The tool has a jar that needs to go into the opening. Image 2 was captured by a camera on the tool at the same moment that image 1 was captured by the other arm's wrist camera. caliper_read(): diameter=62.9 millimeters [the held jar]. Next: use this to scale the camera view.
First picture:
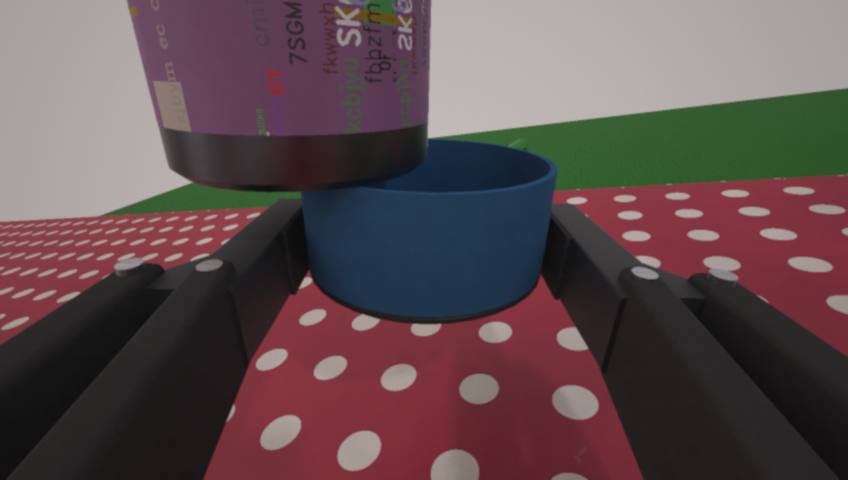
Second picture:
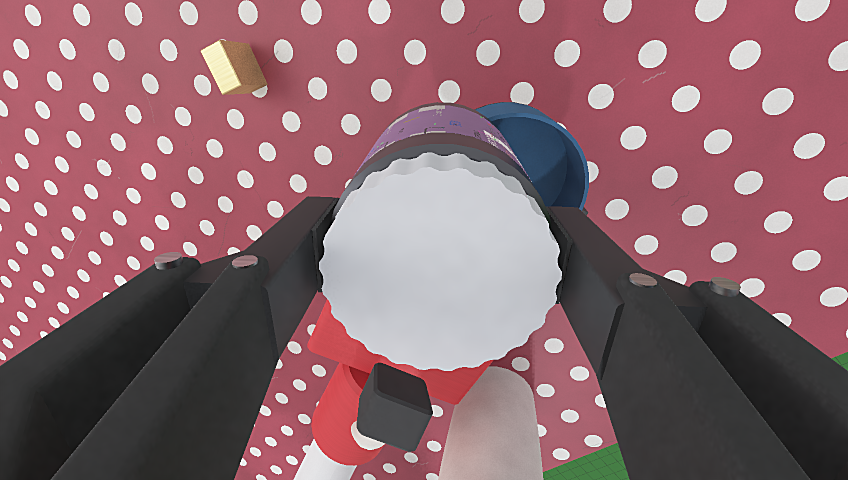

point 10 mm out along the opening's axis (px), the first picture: [428, 121]
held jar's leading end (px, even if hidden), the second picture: [440, 175]
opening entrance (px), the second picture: [509, 192]
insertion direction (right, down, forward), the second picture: [0.05, -0.46, 0.88]
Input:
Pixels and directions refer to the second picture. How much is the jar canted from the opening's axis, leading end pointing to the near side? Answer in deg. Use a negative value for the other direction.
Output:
0
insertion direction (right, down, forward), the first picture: [-0.02, 0.92, 0.40]
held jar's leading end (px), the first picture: [309, 160]
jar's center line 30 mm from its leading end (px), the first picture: [296, 32]
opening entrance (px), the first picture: [427, 158]
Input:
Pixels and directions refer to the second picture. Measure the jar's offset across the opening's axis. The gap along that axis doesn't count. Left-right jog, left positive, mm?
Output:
-28.1 mm
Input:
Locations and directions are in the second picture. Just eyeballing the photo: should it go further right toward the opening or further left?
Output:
It should go further right.
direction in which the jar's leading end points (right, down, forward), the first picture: [-0.02, 0.92, 0.40]
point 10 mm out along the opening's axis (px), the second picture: [513, 200]
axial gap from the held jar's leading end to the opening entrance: 0.1 mm
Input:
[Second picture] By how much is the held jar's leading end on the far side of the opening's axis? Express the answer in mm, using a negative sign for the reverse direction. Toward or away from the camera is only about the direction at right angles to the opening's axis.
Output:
-15.7
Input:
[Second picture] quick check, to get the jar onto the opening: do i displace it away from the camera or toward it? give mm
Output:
away from the camera, 15.7 mm
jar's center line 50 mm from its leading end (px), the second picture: [439, 222]
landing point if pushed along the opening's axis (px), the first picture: [309, 160]
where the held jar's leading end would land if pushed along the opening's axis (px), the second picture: [440, 175]
